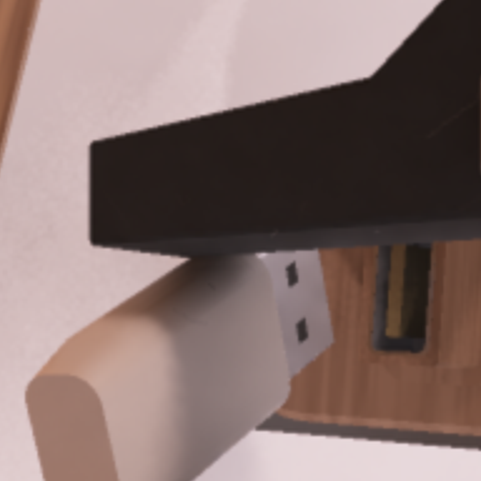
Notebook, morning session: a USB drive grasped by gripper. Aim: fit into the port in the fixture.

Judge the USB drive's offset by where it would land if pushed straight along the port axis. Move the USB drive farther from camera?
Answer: No
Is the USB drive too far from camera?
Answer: Yes
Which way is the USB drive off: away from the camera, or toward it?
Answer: away
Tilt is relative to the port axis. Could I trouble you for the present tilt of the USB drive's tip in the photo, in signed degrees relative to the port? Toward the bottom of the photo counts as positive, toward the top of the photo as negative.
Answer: -22.5°
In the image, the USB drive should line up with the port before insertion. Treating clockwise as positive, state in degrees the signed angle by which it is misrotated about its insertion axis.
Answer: -3.7°
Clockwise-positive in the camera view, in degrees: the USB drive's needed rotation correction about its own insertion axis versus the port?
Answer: 3.7°
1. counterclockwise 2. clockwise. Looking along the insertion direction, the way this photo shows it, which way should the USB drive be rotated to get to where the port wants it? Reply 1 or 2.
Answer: 2
